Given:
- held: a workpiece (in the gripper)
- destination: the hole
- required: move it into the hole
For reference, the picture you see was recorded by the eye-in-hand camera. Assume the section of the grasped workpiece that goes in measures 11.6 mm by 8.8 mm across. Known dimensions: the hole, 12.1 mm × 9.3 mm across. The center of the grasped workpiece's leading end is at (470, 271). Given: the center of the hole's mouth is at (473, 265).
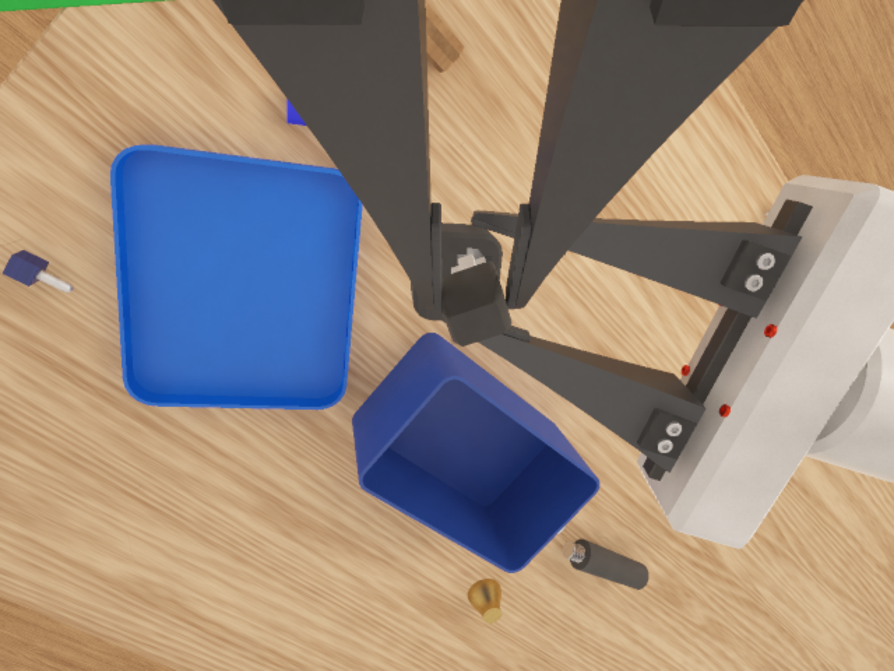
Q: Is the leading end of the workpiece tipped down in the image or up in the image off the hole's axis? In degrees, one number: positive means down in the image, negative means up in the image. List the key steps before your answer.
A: Leading end at (470, 271)
30 mm back along its center line: (474, 301)
If it were straight, that would be at (486, 297)
The difference has a component of 3.4 px down in the image
At about 3.39 px/mm, that's 3.4 / 3.39 = 1.0 mm
Its rear end leans asin(1.0 / 30) = 2° that way, so its leading end points up in the image
Answer: -2
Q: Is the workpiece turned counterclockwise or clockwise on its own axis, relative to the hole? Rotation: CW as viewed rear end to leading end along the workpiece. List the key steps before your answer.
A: Across its leading end, its midline runs from (454, 276) to (487, 265)
Matched to the hole, that would run from (453, 269) to (488, 272)
So it's rolled about 24° counterclockwise
Answer: Counterclockwise
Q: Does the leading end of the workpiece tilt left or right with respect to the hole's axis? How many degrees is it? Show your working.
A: Leading end at (470, 271)
30 mm back along its center line: (474, 301)
If it were straight, that would be at (486, 297)
The difference has a component of 11.8 px left
At about 3.5 px/mm, that's 11.8 / 3.5 = 3.4 mm
Its rear end leans asin(3.4 / 30) = 7° that way, so its leading end points right
Answer: Right, 7°
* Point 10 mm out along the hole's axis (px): (478, 272)
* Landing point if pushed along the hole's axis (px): (467, 266)
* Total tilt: 7°
